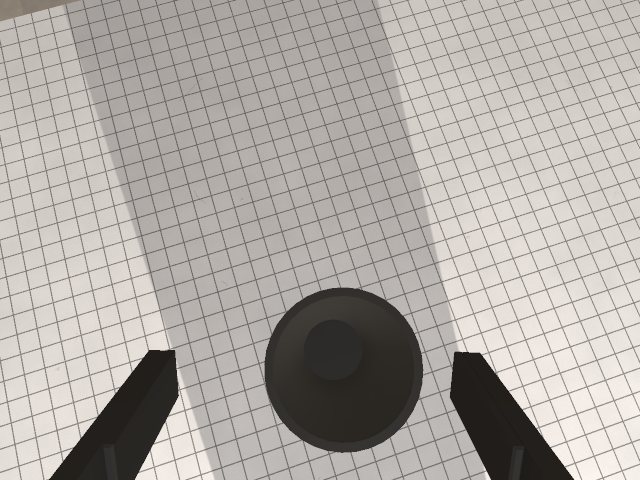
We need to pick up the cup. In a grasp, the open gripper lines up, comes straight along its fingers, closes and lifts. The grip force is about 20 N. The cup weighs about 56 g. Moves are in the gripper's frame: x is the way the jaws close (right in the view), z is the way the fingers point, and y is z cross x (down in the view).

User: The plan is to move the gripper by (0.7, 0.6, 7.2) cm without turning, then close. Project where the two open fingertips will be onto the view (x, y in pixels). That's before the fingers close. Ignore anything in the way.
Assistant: (245, 297) and (417, 298)

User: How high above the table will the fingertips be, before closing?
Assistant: 8.3 cm

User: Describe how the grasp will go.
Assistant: It's held firmly, and lifts cleanly.
